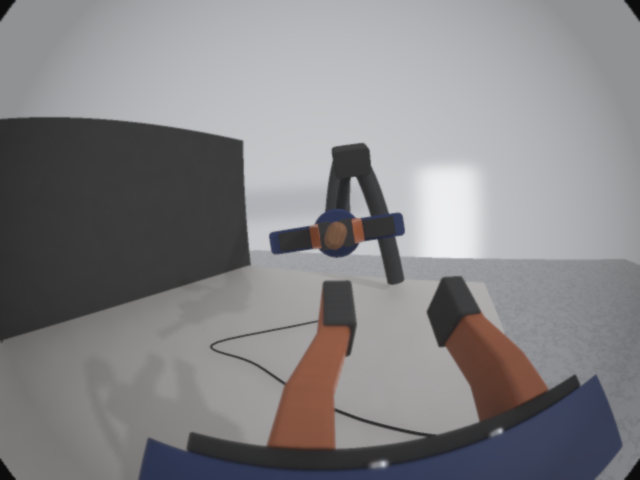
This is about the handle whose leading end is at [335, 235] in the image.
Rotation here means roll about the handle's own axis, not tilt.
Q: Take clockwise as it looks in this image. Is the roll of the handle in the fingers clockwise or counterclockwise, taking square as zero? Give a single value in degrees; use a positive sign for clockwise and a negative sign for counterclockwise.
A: 27
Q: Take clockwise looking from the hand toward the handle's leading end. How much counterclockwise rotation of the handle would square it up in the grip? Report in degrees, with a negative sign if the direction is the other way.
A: -27
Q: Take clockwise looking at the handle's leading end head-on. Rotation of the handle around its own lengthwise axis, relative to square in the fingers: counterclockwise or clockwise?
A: Clockwise
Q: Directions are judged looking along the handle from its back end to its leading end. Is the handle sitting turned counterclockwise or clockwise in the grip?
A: Counterclockwise
